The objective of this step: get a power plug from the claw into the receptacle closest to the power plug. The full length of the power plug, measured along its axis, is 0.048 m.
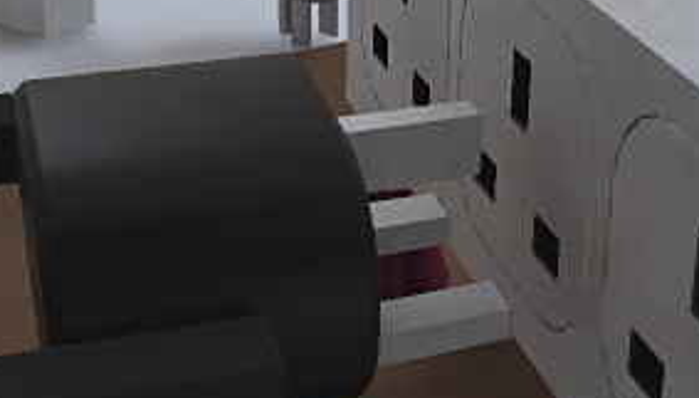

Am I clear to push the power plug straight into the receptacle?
Not yet. Shift the power plug 5 mm toward the top of the picture and 10 mm away from the viewer. Then guide it straight in.
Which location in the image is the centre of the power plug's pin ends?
[475, 192]
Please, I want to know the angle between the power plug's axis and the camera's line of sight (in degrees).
72
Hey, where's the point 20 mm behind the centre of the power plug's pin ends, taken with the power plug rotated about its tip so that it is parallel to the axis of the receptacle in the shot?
[307, 217]
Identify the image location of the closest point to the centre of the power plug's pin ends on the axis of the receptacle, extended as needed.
[444, 153]
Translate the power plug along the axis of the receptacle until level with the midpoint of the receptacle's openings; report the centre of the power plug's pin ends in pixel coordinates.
[551, 181]
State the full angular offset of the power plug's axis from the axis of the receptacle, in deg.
1
